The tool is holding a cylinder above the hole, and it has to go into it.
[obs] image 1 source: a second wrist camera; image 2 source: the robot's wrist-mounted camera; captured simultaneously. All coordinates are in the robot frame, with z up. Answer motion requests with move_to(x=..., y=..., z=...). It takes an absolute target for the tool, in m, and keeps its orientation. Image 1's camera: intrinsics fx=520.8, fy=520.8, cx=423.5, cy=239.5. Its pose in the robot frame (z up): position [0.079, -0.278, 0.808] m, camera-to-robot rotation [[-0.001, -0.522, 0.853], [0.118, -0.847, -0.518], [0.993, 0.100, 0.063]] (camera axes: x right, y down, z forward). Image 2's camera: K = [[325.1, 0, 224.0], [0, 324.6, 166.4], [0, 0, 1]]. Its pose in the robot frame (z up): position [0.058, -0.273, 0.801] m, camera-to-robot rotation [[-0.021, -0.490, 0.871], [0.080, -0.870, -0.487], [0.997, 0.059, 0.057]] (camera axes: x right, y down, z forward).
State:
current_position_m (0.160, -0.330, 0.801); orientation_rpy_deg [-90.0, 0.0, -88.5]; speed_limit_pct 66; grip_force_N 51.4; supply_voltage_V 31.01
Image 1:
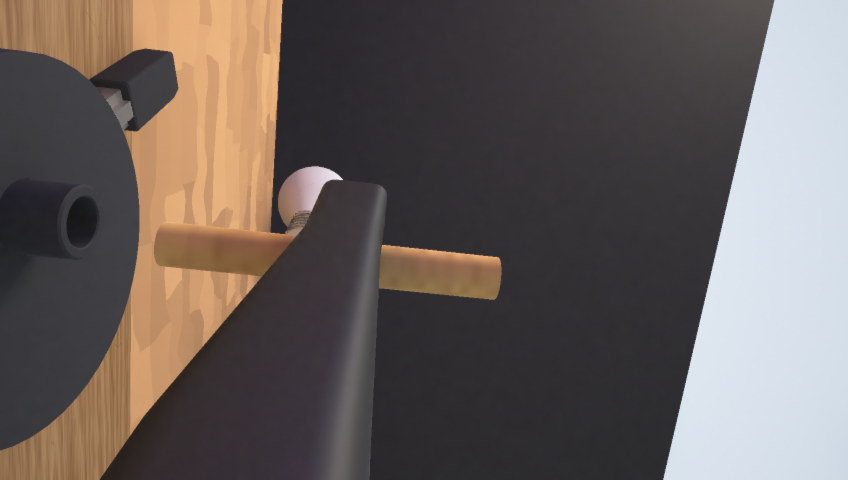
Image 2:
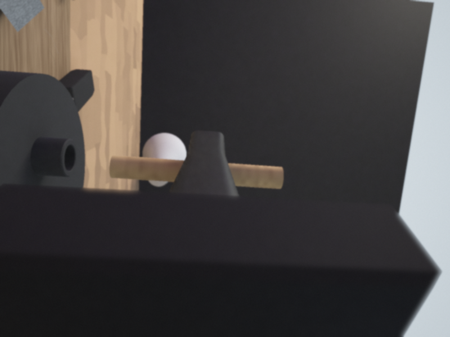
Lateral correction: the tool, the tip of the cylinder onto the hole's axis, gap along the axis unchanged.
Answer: move_to(x=0.164, y=-0.330, z=0.801)

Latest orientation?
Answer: [-90.0, 0.0, -88.5]

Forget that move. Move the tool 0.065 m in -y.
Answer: move_to(x=0.160, y=-0.395, z=0.801)
